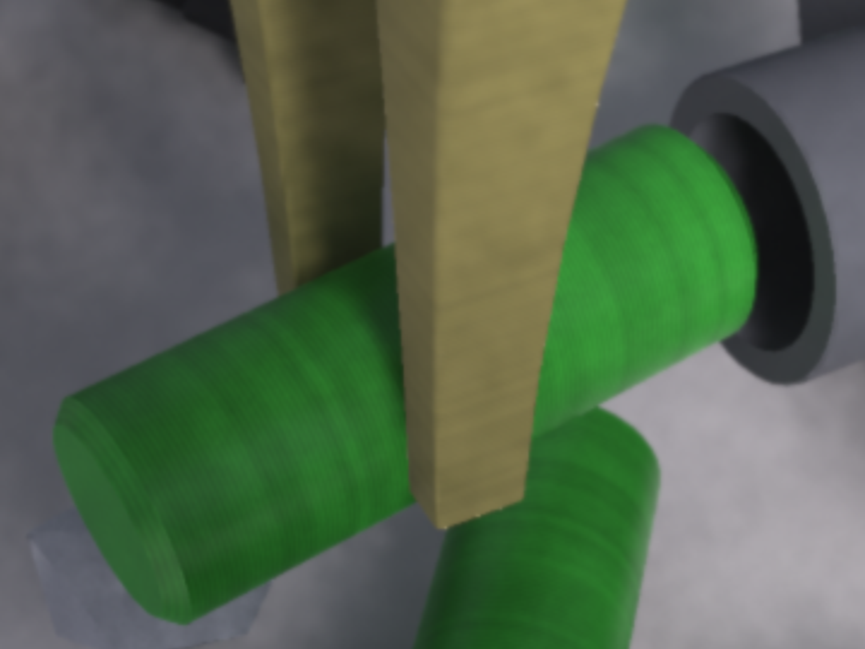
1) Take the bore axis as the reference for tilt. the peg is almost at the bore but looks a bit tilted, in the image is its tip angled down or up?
its tip is angled up.
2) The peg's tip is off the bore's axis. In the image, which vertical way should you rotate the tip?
Down
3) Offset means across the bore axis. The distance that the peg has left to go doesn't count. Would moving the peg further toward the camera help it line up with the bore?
No
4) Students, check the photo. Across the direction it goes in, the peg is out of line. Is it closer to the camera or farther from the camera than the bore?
Closer
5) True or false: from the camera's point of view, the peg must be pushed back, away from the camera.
True
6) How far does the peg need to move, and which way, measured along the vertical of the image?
2.6 mm toward the bottom
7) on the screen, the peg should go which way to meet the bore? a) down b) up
a
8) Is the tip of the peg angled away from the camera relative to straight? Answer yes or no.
yes
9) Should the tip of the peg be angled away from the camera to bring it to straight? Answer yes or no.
no
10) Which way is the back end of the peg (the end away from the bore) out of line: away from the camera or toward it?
Toward it
